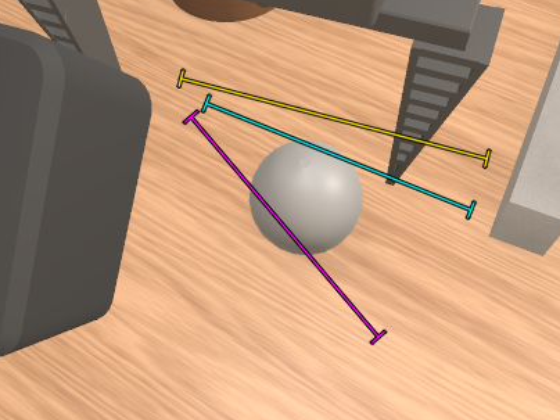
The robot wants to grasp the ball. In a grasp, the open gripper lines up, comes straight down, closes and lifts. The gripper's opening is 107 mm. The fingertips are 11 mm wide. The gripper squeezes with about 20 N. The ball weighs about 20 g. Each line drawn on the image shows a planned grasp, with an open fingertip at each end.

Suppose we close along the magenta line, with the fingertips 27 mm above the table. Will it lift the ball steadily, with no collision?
No
